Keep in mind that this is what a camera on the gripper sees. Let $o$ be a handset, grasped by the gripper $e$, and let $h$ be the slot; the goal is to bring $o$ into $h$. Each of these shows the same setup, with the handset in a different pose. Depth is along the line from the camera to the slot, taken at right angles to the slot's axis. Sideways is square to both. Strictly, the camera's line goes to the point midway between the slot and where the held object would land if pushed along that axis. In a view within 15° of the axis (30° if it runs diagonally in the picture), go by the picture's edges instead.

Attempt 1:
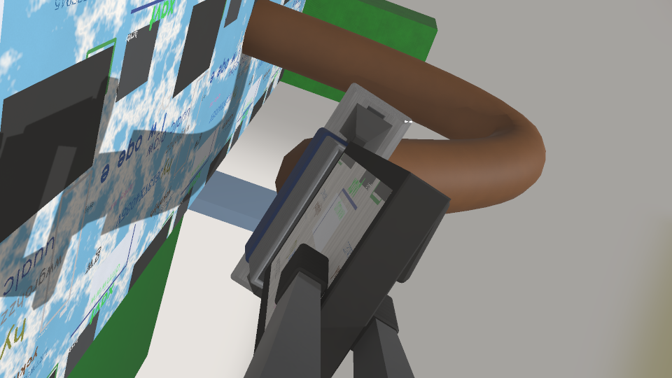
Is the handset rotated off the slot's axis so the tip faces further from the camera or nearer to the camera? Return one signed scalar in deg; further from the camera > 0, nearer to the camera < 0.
+6.7

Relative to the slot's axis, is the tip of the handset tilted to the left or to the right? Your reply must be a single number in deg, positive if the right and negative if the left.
+2.1

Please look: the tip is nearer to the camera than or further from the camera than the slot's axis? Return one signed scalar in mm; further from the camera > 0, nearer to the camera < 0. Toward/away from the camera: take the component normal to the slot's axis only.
-4.0

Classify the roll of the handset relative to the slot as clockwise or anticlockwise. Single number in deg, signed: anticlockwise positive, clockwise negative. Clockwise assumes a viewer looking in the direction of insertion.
-1.0
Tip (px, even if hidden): [318, 213]
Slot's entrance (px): [308, 223]

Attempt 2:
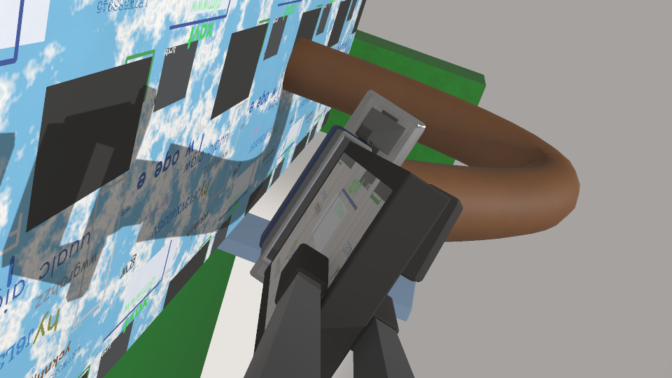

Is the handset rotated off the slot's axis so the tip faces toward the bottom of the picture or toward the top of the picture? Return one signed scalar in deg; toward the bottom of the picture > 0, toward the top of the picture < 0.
0.0

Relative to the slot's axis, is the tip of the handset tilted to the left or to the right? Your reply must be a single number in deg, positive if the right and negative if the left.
0.0

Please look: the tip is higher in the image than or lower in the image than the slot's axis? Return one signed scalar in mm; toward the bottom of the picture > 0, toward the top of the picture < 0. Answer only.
0.0

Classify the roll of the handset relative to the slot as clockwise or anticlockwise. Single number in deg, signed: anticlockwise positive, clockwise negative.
0.0
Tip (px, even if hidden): [318, 213]
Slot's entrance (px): [315, 204]

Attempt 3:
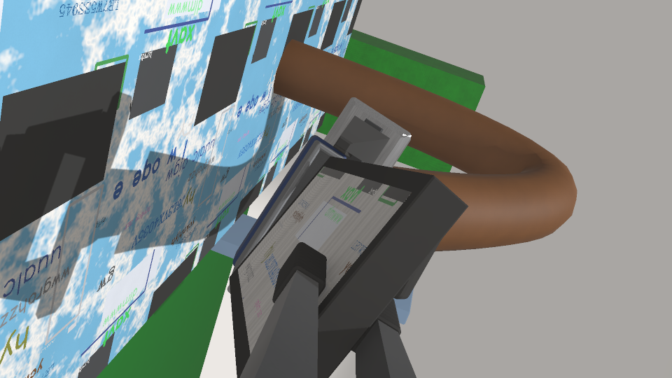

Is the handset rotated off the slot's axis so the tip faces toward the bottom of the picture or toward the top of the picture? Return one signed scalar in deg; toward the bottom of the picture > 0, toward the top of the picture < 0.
+2.4

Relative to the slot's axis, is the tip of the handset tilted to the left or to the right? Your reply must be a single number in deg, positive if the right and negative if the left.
-6.2

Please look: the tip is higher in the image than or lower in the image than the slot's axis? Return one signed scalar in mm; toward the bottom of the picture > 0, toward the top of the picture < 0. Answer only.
-0.2

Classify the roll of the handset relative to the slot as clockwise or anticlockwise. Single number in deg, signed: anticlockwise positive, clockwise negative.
-7.5
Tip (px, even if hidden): [289, 224]
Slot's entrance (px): [289, 222]
